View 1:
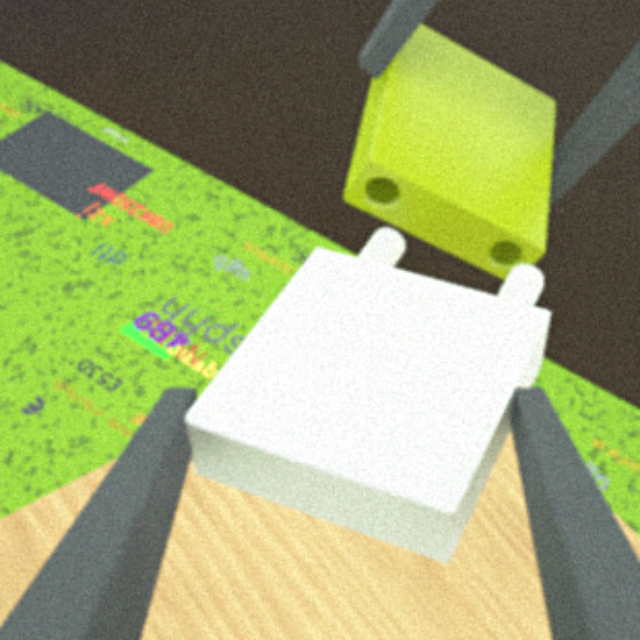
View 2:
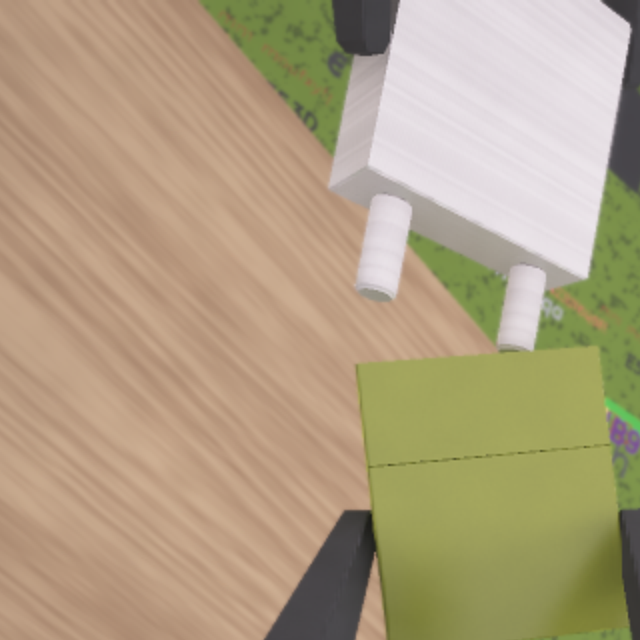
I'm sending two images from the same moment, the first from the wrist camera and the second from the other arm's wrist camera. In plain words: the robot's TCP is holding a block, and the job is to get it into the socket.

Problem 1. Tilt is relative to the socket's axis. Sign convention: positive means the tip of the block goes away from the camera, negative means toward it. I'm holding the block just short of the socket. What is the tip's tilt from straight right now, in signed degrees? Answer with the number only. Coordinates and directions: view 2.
-2.0
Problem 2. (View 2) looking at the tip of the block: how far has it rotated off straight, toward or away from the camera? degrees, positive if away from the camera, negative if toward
-2.0°
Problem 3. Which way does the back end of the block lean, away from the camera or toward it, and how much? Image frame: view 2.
Away from the camera, 2.0 degrees.
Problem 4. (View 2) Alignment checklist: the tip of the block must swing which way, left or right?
right
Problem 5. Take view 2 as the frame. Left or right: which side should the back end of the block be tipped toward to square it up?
Left
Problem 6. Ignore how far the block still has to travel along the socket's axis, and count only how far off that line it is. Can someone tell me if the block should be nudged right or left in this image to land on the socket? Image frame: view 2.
It should be nudged right.
